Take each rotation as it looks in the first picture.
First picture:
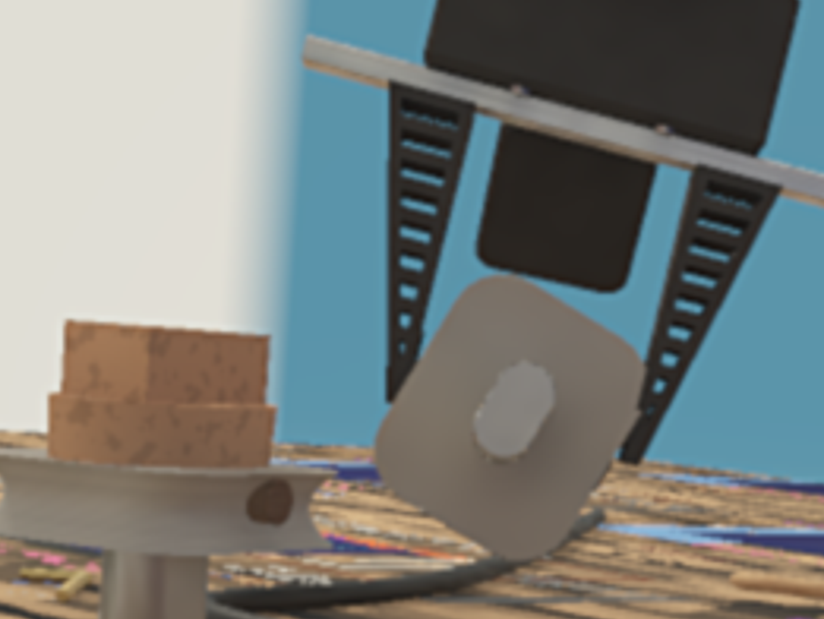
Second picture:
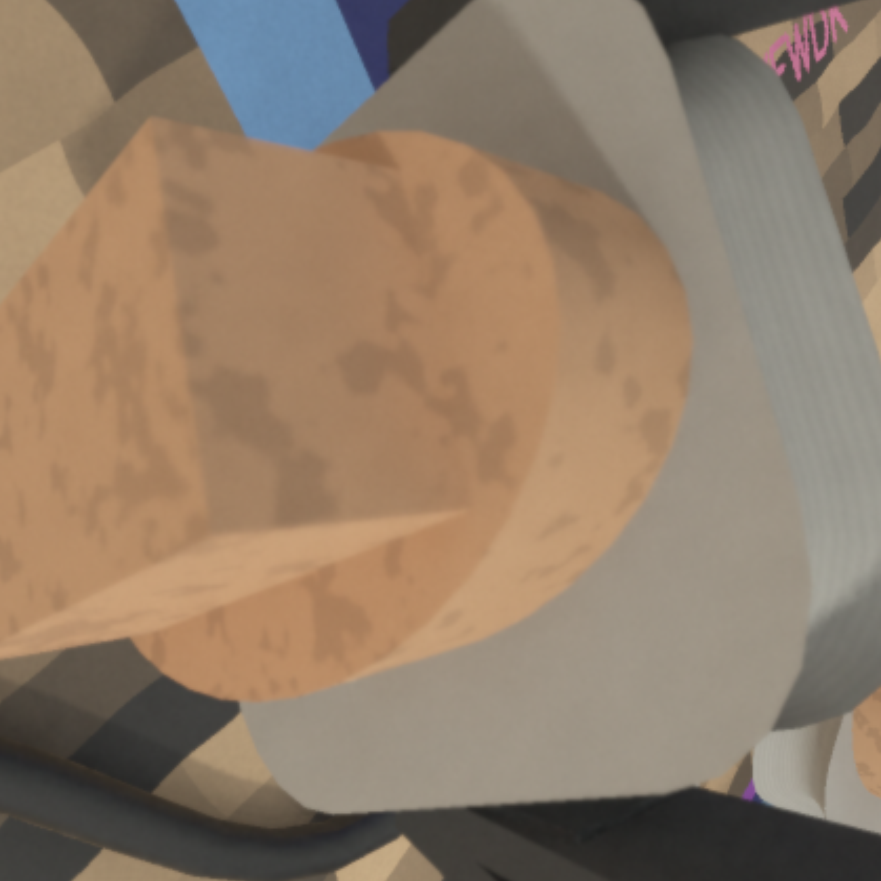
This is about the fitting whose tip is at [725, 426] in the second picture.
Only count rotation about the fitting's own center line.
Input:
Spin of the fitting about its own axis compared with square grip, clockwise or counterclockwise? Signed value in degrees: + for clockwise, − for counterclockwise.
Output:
17
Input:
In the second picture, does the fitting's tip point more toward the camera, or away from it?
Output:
Away
